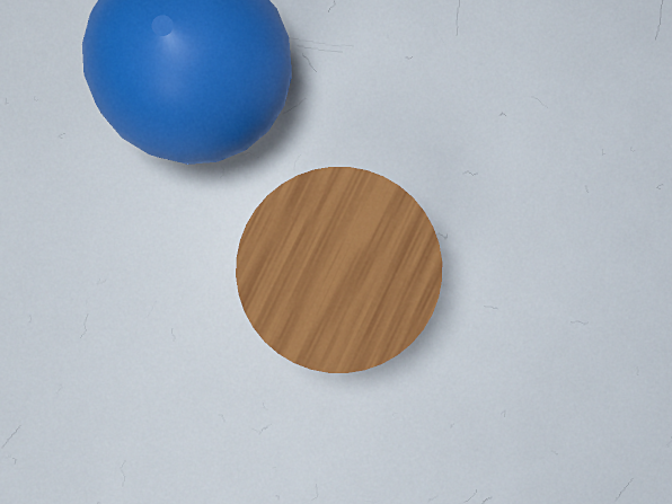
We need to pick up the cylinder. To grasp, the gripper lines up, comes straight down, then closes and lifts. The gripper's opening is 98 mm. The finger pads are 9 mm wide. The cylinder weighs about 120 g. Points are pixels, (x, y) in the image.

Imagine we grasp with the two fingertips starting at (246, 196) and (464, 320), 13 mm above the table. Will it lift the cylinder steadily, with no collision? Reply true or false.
true
